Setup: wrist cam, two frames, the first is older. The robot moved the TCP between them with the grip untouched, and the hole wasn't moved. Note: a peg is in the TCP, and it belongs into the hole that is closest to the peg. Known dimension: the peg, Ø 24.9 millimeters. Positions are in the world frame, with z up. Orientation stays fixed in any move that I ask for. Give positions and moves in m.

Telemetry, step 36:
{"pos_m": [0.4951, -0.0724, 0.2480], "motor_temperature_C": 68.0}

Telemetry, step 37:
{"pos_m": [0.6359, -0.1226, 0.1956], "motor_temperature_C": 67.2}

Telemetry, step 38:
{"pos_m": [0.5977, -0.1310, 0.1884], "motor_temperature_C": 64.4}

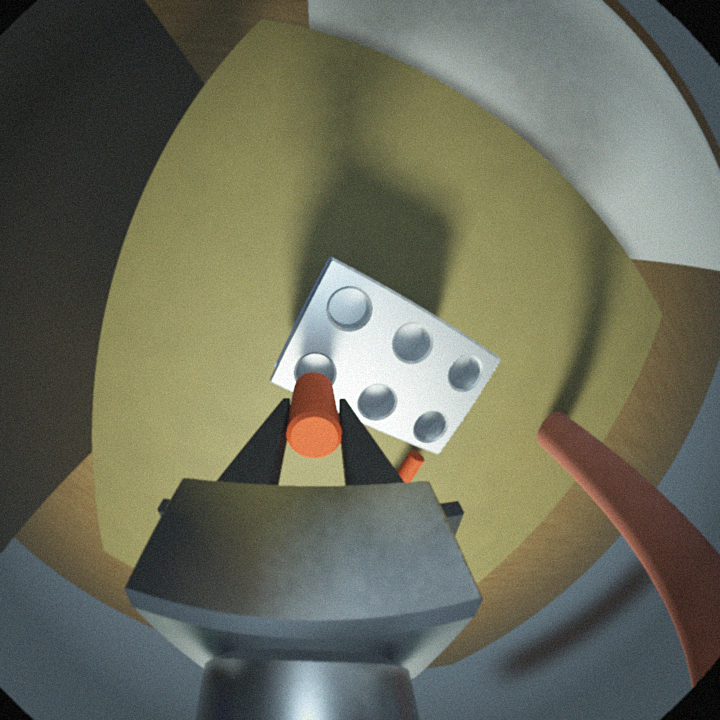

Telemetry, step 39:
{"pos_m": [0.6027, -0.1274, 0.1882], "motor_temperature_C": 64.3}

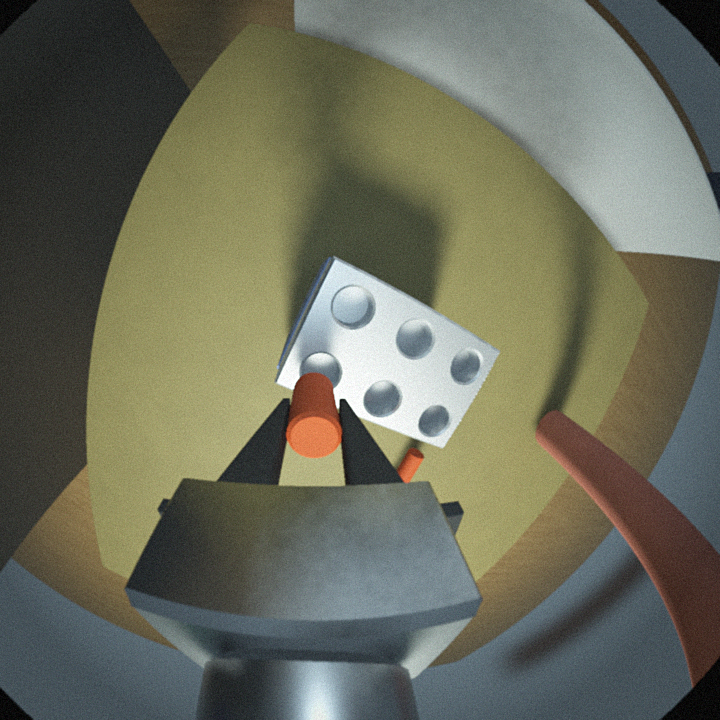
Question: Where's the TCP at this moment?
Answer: [0.6027, -0.1274, 0.1882]
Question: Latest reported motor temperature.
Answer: 64.3 C
